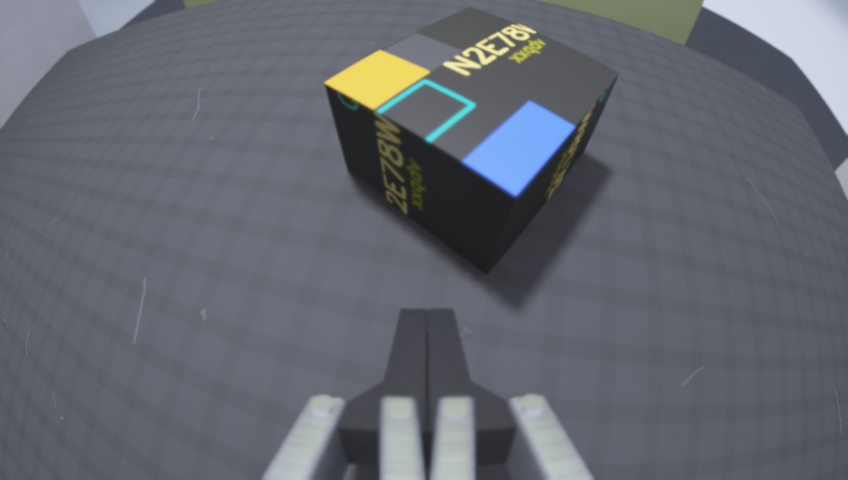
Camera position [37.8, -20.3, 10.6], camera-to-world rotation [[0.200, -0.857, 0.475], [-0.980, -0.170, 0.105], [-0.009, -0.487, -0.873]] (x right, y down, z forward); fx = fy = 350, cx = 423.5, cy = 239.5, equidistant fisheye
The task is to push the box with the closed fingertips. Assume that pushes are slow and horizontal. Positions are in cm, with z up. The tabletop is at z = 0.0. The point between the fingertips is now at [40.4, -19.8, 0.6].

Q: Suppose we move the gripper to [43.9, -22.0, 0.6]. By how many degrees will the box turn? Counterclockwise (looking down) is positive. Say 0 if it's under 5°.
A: 15

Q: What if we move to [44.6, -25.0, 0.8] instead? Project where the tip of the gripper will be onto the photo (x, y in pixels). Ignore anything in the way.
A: [594, 233]

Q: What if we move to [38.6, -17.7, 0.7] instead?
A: [343, 371]

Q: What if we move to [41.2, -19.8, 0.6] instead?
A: [432, 303]

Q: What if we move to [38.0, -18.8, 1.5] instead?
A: [371, 398]
